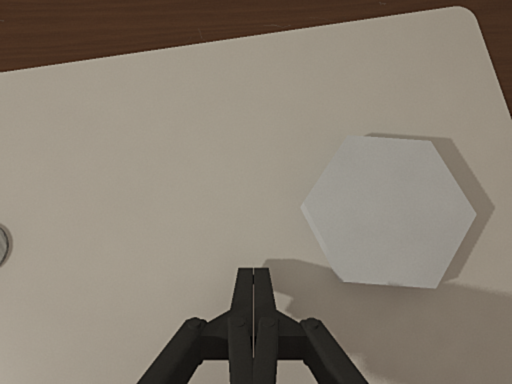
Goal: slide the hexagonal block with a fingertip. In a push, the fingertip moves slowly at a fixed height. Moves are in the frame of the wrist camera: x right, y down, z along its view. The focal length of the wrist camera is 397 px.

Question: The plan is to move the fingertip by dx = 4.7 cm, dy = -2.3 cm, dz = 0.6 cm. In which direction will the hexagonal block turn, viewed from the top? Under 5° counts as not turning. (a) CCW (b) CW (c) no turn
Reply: c

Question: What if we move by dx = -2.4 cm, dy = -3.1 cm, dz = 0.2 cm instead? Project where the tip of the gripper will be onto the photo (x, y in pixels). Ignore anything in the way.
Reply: (198, 206)
